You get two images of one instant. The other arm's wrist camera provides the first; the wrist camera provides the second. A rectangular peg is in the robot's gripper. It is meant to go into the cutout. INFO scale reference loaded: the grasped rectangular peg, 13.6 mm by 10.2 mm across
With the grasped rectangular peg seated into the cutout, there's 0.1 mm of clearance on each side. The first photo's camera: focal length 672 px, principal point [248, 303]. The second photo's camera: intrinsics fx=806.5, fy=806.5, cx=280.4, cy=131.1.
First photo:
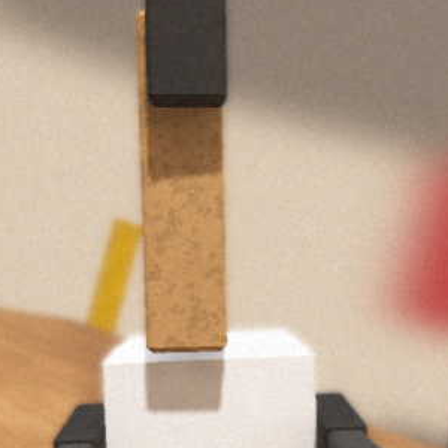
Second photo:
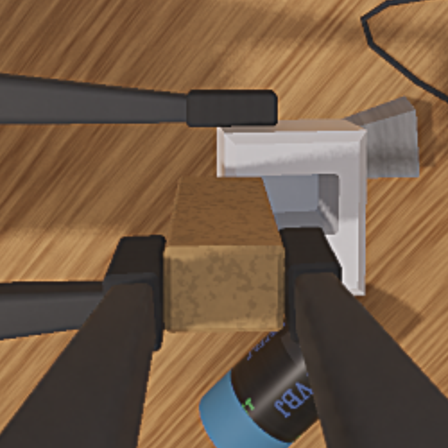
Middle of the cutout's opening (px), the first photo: [194, 339]
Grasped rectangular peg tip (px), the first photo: [188, 344]
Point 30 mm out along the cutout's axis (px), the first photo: [187, 142]
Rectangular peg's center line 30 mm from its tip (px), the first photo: [183, 115]
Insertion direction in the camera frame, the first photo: [0.03, 1.00, 0.04]
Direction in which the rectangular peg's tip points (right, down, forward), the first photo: [0.01, 0.99, 0.11]
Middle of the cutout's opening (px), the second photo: [298, 205]
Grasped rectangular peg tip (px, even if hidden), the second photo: [220, 205]
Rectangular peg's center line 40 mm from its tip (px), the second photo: [224, 287]
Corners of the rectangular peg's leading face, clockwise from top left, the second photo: [183, 180], [257, 180], [257, 231], [183, 231]
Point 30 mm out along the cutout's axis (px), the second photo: [339, 255]
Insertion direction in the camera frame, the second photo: [-0.15, -0.13, 0.98]
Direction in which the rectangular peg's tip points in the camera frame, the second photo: [-0.08, -0.14, 0.99]
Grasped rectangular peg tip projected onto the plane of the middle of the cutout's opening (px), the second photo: [220, 205]
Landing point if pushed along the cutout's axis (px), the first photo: [188, 348]
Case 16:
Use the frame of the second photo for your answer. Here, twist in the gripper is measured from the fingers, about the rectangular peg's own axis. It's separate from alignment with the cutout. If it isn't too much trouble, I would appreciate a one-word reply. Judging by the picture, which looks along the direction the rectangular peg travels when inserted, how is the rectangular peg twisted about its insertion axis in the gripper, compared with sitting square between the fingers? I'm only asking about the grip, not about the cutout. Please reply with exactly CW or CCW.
CW
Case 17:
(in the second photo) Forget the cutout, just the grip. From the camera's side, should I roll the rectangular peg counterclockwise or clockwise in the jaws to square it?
counterclockwise
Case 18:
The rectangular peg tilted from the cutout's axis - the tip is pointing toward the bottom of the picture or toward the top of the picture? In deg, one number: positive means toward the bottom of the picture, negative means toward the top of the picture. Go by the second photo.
-1
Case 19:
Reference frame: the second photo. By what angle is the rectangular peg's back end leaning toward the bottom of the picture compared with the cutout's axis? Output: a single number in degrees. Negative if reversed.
1
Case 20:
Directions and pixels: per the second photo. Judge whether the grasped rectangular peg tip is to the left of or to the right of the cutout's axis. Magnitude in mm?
Left, 13 mm
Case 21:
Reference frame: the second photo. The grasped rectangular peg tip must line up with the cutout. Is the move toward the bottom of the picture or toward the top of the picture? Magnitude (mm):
Down, 1 mm
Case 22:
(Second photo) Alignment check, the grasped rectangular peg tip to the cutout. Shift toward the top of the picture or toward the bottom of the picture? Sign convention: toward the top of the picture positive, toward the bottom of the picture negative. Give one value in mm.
-1
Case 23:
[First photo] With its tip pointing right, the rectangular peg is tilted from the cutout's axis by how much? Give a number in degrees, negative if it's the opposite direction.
-1
